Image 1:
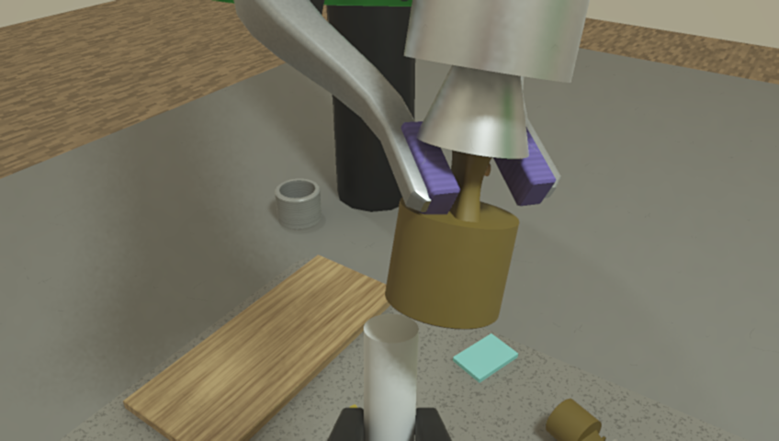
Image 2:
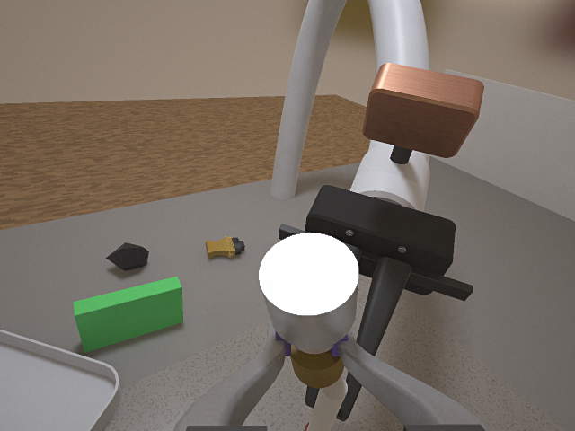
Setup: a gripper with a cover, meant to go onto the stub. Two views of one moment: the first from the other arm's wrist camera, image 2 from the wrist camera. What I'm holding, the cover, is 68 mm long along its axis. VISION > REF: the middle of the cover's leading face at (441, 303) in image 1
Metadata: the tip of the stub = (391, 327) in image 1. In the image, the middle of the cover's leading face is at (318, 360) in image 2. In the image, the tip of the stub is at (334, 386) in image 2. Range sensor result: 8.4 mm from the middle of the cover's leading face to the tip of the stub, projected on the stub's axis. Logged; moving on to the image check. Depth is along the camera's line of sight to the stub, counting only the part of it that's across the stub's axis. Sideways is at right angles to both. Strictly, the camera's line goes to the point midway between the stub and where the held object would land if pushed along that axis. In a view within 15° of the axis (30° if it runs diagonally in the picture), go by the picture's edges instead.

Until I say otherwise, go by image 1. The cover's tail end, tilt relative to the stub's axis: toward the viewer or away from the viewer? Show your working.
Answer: If it were straight, the cover would be seen about 61° from end-on
It's seen about 68° from end-on
Its tail end leans 68 - 61 = 7° away from the viewer, so its leading end points toward the viewer
Answer: Away

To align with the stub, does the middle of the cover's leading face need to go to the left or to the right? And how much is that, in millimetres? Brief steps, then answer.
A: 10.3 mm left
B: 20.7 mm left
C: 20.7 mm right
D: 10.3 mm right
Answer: Leading end at (441, 303), stub at (391, 327)
Gap along the axis ≈ 8.4 mm
Pushed straight on, it lands at (439, 339)
Its miss has a component of 48.8 px to the right
Scale that way ≈ 4.76 px/mm
Offset = 48.8 / 4.76 = 10.3 mm
Answer: A

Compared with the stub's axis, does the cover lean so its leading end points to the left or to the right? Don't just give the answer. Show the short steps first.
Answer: Leading end at (441, 303)
50 mm back along its center line: (489, 50)
If it were straight, that would be at (454, 49)
The difference has a component of 37.5 px to the right
At about 5.69 px/mm, that's 37.5 / 5.69 = 6.6 mm
Its tail end leans asin(6.6 / 50) = 8° that way, so its leading end points to the left
Answer: Left

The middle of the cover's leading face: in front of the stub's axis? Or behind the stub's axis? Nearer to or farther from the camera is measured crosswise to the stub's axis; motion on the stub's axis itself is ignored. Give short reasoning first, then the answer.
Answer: Image 1: leading end at (441, 303), stub at (391, 327)
Image 2: leading end at (318, 360), stub at (334, 386)
Let g be the gap along the axis, d the offset away from image 1's camera, and s the offset to the right in image 1
s ≈ 10.3 mm
In image 1 it looks 5.0 mm out along the axis: 0.85 g + 0.53 d - 0.02 s = 5.0
In image 2 it looks 6.3 mm out along the axis: 0.4 g - 0.92 d - 0.02 s = 6.3
Solving: g = 8.3 mm, d = -3.5 mm
Answer: In front
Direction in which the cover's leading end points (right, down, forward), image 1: [-0.15, 0.95, 0.27]
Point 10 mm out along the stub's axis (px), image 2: (338, 376)
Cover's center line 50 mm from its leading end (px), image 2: (311, 301)
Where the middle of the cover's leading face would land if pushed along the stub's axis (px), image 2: (316, 369)
